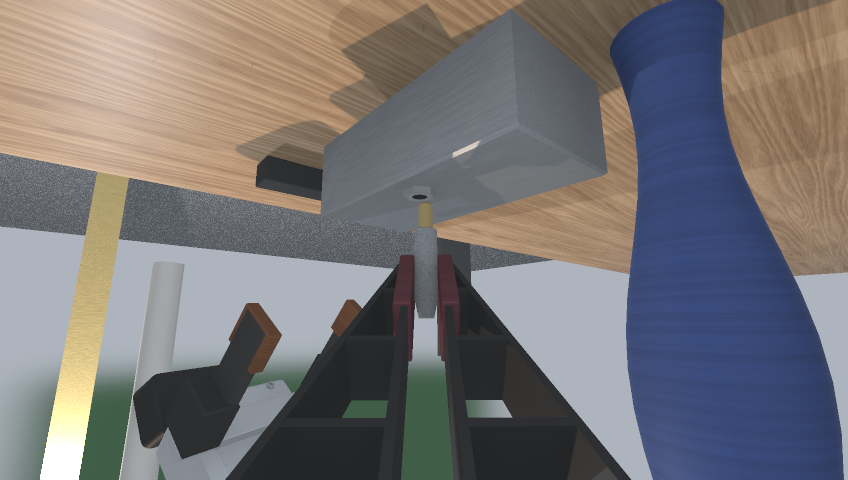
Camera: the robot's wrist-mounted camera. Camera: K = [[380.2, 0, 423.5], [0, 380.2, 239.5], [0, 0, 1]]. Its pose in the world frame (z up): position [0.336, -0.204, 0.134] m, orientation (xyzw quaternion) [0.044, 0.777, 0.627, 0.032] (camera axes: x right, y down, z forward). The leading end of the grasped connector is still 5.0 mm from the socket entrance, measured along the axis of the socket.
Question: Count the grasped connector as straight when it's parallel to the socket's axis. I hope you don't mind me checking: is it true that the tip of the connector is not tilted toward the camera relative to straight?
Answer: Yes

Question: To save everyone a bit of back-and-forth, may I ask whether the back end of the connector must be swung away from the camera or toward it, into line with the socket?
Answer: Away

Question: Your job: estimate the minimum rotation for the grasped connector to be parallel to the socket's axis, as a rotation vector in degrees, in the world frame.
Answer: [-3, 0, 0]

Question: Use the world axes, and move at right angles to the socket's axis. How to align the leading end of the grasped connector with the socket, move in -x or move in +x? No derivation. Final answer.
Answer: +x

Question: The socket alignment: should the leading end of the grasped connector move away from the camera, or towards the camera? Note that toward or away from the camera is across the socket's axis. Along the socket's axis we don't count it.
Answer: Away

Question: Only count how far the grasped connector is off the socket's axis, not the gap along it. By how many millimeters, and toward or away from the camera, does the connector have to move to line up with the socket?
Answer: 7.0 mm away from the camera.

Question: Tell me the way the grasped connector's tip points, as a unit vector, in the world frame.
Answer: [0.01, 0.05, -1.00]

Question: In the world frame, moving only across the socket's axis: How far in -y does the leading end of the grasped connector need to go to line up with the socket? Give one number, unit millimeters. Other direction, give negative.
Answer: -6.7

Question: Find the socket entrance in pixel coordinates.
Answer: (419, 197)

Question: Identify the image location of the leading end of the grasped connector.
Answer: (425, 203)

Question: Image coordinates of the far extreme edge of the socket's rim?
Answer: (419, 199)

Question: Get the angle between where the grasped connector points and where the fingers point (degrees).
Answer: 55.6

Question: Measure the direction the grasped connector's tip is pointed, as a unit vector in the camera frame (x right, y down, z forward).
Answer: [-0.01, -0.97, 0.26]

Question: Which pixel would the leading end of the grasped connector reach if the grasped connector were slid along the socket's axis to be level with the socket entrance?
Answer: (425, 191)
